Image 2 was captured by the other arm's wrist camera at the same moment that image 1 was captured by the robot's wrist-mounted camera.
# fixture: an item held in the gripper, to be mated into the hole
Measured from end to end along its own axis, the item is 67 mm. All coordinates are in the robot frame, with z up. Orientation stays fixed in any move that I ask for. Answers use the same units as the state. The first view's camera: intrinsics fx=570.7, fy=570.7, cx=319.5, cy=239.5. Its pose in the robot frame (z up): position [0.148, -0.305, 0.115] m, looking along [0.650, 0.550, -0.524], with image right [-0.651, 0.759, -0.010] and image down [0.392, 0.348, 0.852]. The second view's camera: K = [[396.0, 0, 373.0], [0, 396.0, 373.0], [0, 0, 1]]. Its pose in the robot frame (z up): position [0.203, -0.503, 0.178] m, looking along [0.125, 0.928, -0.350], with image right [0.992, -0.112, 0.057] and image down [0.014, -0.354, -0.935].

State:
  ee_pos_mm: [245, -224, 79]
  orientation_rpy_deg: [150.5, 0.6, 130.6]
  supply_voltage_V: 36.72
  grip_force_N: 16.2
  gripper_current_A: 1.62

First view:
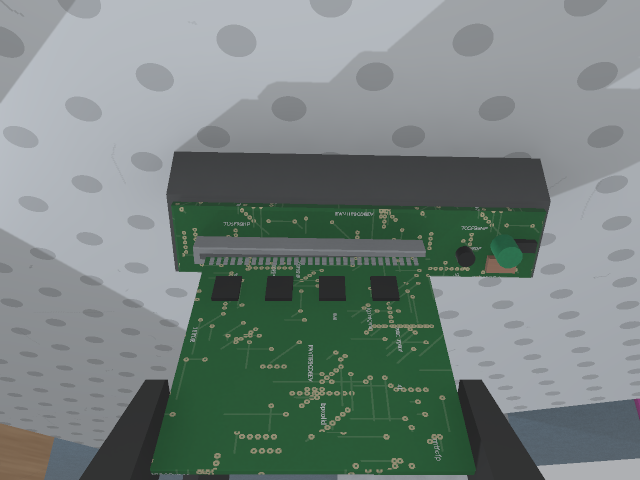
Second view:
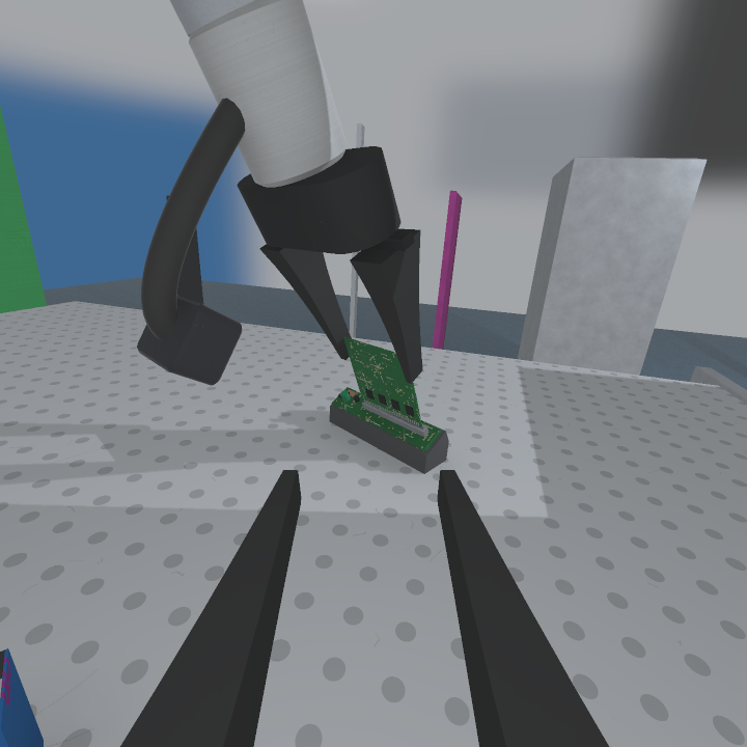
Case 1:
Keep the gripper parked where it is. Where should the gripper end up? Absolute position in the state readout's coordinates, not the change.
[245, -224, 79]
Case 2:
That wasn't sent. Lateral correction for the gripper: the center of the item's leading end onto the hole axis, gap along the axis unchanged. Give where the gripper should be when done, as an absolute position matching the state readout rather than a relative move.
[246, -225, 79]
